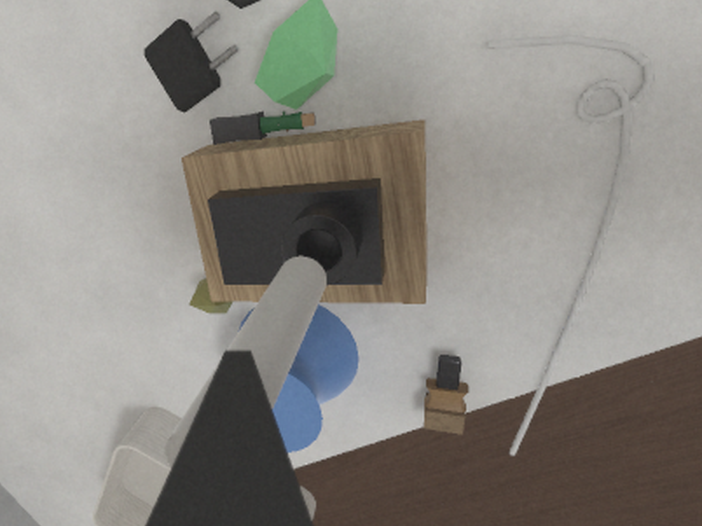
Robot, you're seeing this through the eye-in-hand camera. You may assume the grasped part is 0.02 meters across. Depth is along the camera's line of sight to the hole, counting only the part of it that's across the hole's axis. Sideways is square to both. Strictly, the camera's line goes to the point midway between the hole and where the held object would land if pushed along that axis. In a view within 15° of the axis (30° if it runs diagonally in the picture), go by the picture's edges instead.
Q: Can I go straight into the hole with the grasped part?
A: Yes. It's lined up and straight, so slide it straight in.

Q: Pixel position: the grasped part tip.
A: (302, 278)

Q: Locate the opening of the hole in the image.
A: (317, 251)

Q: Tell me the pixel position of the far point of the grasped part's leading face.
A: (292, 296)

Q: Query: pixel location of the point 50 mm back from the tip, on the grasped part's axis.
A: (267, 342)

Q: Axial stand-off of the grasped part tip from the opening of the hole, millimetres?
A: 29.6 mm

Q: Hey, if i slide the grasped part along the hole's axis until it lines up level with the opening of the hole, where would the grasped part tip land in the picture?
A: (317, 251)

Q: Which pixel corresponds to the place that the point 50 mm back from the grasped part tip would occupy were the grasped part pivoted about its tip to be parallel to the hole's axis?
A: (267, 342)
